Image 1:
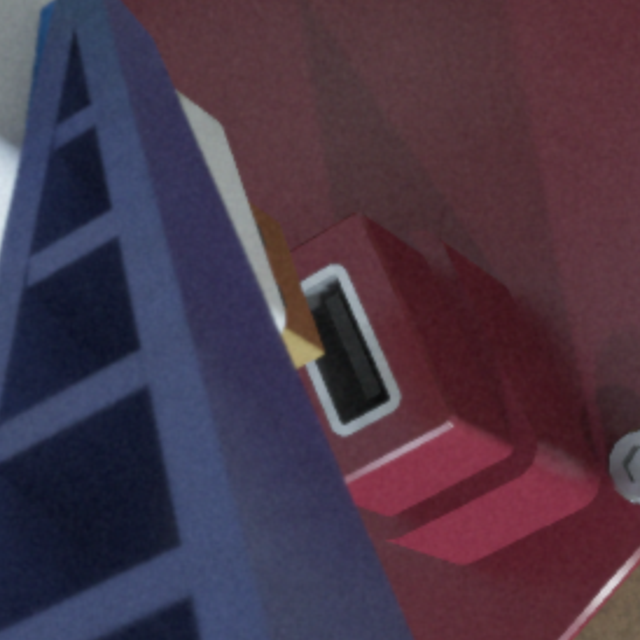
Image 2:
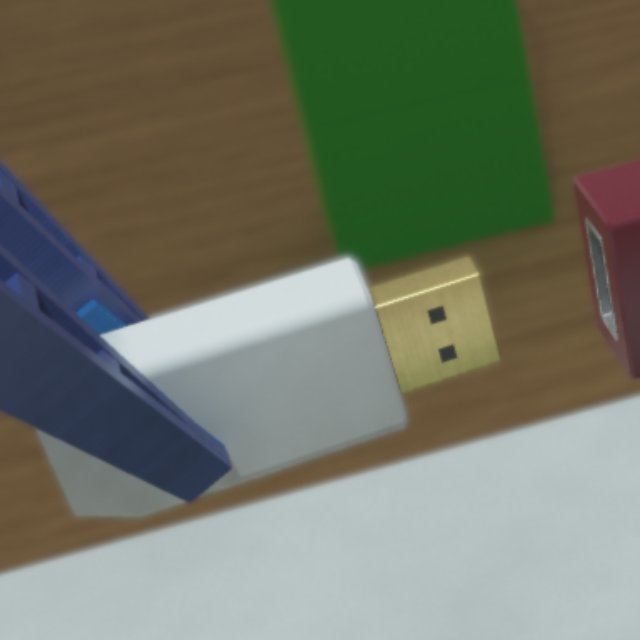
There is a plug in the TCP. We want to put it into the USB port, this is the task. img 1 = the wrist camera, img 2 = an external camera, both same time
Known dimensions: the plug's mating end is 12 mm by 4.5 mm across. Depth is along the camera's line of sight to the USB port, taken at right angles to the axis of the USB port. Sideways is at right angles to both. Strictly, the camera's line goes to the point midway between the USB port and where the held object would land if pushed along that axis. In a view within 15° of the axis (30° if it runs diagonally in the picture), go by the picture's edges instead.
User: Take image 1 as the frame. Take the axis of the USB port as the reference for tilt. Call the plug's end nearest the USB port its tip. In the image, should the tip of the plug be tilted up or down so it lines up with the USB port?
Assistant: up

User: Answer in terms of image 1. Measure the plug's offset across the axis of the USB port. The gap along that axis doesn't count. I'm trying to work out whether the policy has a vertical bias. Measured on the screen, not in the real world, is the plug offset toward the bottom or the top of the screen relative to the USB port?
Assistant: Top

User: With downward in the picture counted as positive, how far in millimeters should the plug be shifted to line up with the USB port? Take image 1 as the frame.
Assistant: +1.2 mm

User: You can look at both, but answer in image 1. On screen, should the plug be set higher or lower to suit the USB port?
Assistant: lower

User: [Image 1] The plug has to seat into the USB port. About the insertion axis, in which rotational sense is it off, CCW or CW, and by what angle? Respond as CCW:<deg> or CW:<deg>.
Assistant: CW:2.7

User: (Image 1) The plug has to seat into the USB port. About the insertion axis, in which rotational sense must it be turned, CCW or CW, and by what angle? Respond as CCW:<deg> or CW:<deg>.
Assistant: CCW:2.7

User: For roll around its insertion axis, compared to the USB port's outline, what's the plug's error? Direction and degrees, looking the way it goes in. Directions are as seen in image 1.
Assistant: Clockwise 2.7°

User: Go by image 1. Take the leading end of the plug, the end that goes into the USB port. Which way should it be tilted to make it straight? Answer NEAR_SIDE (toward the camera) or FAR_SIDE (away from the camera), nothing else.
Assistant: FAR_SIDE

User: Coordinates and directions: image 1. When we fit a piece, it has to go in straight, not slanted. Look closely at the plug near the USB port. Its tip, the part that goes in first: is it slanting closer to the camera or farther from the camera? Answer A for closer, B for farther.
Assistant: A

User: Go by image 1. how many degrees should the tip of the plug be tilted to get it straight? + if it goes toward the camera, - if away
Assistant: -1.9°
